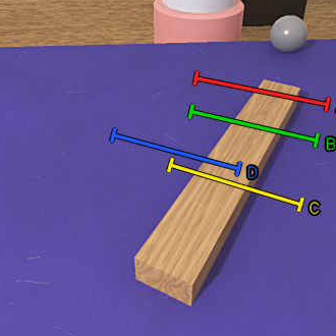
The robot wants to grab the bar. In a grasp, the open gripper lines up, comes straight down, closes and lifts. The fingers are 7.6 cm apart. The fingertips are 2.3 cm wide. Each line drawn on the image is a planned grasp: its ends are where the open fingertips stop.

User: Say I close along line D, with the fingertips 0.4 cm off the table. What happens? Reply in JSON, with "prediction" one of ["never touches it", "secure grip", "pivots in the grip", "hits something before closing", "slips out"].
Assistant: {"prediction": "hits something before closing"}
